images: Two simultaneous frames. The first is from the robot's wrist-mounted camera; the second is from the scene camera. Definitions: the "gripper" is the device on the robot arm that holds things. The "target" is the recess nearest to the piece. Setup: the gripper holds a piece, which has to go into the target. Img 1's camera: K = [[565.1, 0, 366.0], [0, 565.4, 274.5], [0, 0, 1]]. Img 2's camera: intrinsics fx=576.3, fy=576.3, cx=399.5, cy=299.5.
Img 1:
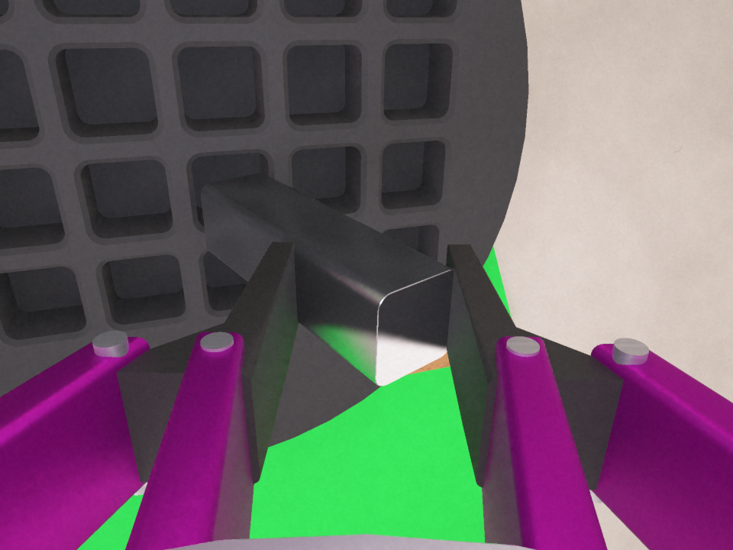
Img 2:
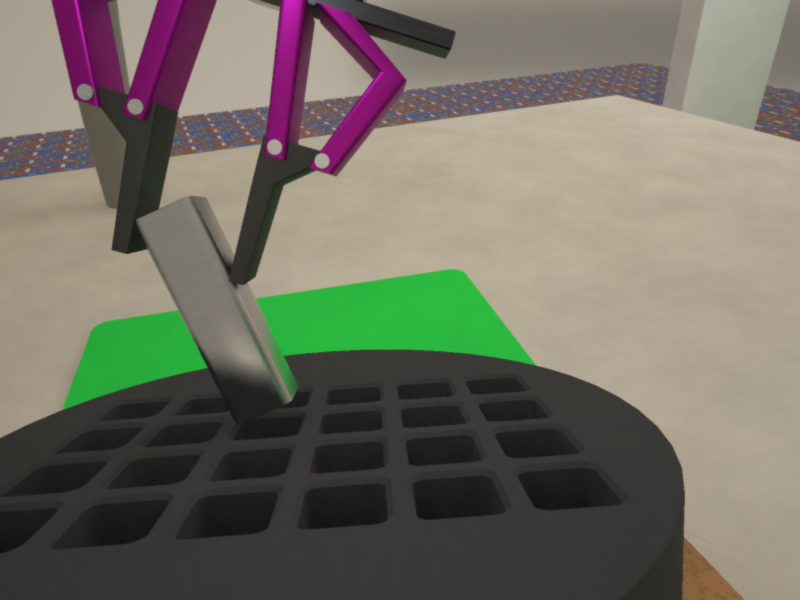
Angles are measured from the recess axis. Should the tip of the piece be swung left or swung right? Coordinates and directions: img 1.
It should be swung right.
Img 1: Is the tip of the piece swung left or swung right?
It's swung left.
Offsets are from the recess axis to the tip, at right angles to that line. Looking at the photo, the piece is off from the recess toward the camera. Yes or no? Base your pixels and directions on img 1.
No
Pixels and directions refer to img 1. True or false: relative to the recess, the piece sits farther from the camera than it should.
True
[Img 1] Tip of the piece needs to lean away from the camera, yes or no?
Yes
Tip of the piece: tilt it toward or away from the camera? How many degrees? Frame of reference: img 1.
Away, 6.4°
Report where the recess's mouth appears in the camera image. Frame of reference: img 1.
[233, 192]
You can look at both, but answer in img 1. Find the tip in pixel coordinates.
[237, 212]
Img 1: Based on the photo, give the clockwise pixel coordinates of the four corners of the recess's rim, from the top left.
[190, 158], [268, 153], [272, 223], [199, 230]
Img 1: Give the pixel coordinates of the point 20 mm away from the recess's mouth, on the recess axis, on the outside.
[242, 215]
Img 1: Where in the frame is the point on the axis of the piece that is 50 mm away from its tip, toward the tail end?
[342, 279]
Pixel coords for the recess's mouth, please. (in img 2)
[268, 424]
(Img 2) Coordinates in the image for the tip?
[268, 405]
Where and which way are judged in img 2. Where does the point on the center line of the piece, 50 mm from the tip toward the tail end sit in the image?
[204, 276]
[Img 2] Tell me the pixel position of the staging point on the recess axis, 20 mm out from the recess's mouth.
[263, 369]
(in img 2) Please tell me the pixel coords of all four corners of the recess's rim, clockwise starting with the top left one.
[244, 416], [303, 411], [296, 434], [229, 439]
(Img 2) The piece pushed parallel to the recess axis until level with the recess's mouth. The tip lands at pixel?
[270, 420]
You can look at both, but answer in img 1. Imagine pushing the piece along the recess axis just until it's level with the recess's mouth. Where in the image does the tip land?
[235, 206]
